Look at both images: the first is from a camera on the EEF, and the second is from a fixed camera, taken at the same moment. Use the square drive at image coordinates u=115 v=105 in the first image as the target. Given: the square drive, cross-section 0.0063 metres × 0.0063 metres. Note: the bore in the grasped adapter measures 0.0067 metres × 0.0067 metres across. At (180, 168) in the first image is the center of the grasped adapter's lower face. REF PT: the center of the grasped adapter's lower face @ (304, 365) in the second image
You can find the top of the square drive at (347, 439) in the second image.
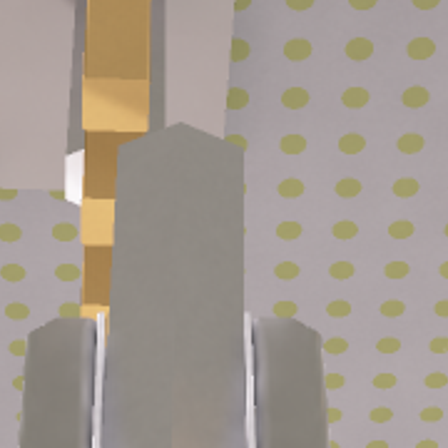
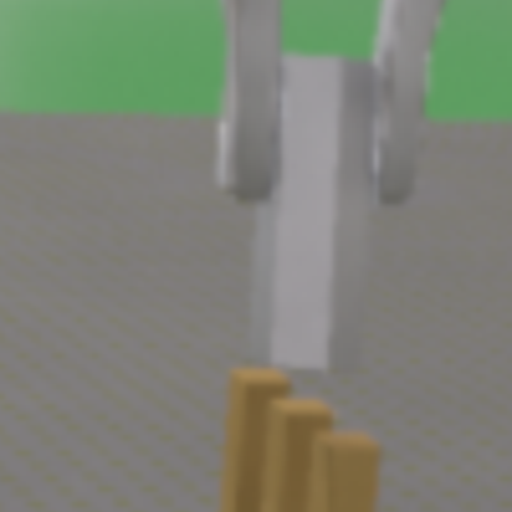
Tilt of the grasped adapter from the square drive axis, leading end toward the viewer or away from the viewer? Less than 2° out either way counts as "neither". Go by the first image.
toward
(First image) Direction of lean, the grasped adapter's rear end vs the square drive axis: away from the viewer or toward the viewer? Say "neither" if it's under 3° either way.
away
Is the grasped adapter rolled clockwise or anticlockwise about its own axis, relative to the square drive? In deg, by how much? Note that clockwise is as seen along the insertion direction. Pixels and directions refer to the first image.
2° anticlockwise
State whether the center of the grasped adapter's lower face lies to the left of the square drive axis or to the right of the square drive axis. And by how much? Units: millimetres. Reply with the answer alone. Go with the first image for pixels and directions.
6.2 mm right
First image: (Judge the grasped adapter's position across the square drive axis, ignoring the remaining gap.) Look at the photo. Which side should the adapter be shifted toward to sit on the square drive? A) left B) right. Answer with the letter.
A
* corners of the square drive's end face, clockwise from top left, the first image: (82, 77), (150, 80), (147, 132), (81, 130)
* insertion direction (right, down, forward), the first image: [0.00, -0.73, 0.69]
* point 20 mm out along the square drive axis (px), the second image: (360, 272)
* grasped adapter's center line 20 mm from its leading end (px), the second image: (312, 194)
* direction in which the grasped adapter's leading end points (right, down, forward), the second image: [-0.05, 1.00, -0.07]
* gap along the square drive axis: 8.8 mm
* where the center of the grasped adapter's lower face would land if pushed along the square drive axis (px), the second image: (298, 439)
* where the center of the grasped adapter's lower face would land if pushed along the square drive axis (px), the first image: (180, 107)
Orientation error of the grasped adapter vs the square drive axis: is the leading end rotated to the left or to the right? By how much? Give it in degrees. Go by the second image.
2° right
